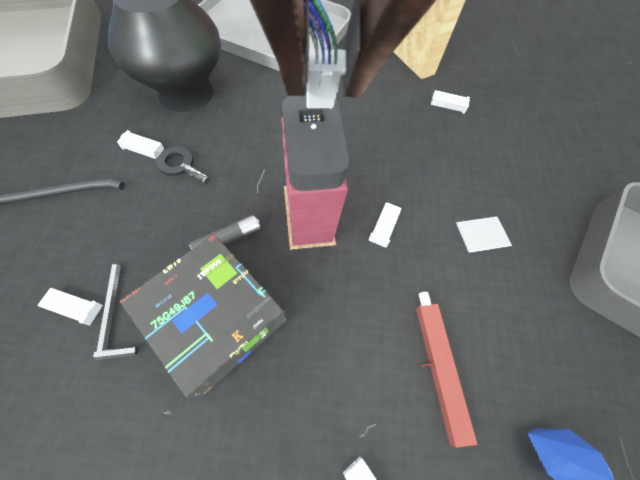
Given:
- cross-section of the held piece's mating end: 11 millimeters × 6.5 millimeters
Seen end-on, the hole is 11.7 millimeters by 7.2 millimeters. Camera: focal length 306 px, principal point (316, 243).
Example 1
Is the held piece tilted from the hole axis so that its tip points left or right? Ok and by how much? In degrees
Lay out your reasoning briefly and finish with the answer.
Tip at (320, 100)
20 mm back along its center line: (323, 75)
If it were straight, that would be at (323, 57)
The difference has a component of 1.5 px right
At about 2.78 px/mm, that's 1.5 / 2.78 = 0.5 mm
Its rear end leans asin(0.5 / 20) = 1° that way, so its tip points left
So: Left, 1°

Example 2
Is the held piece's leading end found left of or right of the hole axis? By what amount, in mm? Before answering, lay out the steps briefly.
Tip at (320, 100), hole at (312, 115)
Gap along the axis ≈ 8.4 mm
Pushed straight in, it lands at (318, 115)
Its miss has a component of 6.9 px right
Scale that way ≈ 2.23 px/mm
Offset = 6.9 / 2.23 = 3.1 mm
So: Right, 3.1 mm

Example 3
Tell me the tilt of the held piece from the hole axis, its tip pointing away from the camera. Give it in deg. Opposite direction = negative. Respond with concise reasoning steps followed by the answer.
Tip at (320, 100)
20 mm back along its center line: (323, 75)
If it were straight, that would be at (323, 57)
The difference has a component of 14.8 px towards the camera
At about 2.03 px/mm, that's 14.8 / 2.03 = 7.3 mm
Its rear end leans asin(7.3 / 20) = 21° that way, so its tip points away from the camera
So: 21

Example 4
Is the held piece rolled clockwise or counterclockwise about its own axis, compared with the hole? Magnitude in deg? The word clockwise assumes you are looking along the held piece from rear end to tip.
Clockwise, 5°

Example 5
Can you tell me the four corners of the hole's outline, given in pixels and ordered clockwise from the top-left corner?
(298, 109), (323, 108), (325, 121), (299, 122)

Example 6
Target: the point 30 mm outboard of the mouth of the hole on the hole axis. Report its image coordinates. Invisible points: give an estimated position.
(315, 53)

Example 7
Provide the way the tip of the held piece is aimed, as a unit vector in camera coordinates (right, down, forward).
[-0.06, -0.02, 1.00]
